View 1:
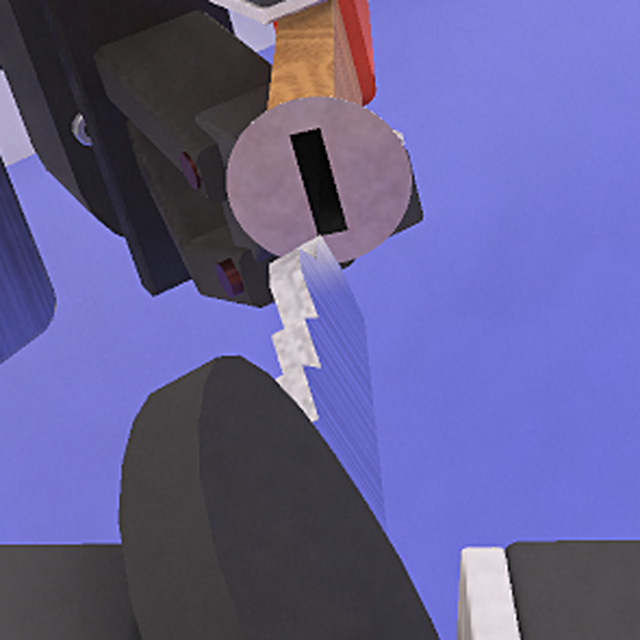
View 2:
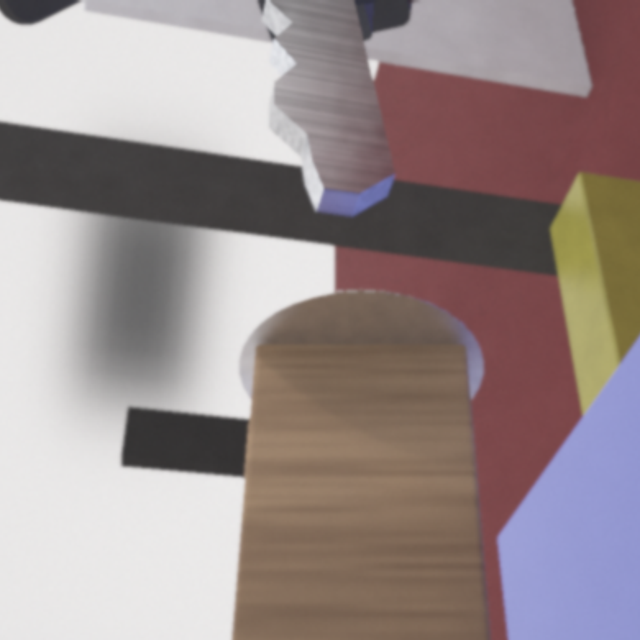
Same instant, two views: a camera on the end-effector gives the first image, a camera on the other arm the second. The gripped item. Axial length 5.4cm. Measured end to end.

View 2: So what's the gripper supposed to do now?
Tilt the gripped item's back end 7° right and 3° toward the camera, pivoting on its leading end. Twist it 16° clockwise, as seen from its back end. Move the gripped item 2 mm right. Then slide it straight in.
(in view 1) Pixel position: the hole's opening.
(319,183)
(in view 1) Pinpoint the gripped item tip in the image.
(317,257)
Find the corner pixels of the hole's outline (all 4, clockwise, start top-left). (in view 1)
(289,134), (320,127), (348,230), (318,236)
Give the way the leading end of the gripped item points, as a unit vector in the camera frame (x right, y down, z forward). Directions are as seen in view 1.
[-0.04, -0.32, 0.95]
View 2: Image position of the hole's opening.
(361,374)
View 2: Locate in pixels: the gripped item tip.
(338,202)
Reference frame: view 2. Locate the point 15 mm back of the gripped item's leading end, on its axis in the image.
(317,83)
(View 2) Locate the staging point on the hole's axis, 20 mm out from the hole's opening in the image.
(361,158)
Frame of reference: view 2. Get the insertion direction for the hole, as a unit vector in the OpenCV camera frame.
[0.00, 0.80, -0.60]
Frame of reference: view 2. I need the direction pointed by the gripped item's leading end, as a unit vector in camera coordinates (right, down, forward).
[0.13, 0.76, -0.64]
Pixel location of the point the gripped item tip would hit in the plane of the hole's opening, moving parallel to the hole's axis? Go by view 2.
(334,378)
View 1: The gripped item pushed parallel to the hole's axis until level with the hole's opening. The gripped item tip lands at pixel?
(319,164)
